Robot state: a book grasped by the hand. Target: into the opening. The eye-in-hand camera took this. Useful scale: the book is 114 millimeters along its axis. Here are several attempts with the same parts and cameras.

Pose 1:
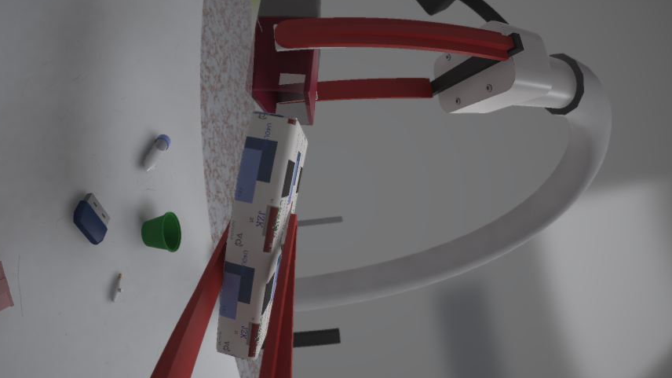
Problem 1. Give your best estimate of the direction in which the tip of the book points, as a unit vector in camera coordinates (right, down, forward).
[0.20, -0.98, -0.06]

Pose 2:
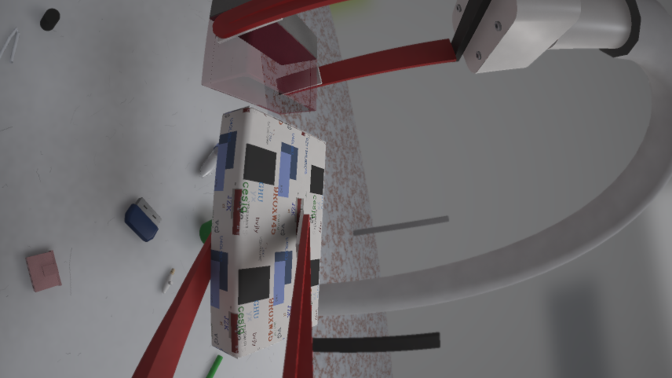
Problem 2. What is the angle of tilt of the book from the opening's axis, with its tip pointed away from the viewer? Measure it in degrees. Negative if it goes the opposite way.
8
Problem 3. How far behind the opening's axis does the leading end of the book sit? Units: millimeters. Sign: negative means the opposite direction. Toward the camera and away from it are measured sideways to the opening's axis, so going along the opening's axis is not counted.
11.0
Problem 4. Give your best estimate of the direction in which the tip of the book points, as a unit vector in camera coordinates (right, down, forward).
[0.05, -1.00, 0.08]

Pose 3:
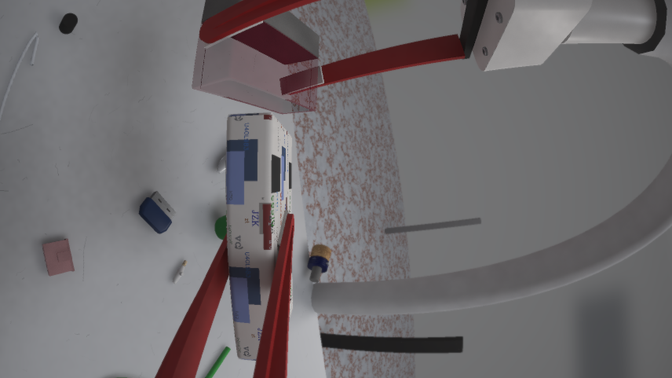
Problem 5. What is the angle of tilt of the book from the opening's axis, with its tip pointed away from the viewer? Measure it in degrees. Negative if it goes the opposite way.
1
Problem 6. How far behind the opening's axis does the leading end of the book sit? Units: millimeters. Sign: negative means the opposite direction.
3.4
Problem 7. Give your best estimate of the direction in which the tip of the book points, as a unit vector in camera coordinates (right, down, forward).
[0.01, -1.00, -0.06]

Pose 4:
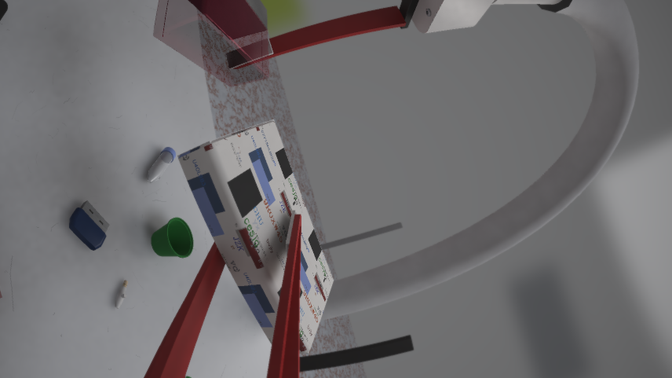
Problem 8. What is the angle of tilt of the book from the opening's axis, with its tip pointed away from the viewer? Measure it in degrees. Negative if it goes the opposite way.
-12
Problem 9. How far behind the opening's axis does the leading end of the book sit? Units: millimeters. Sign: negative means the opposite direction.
11.6
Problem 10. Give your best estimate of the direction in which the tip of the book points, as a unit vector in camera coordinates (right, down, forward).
[-0.32, -0.90, -0.29]
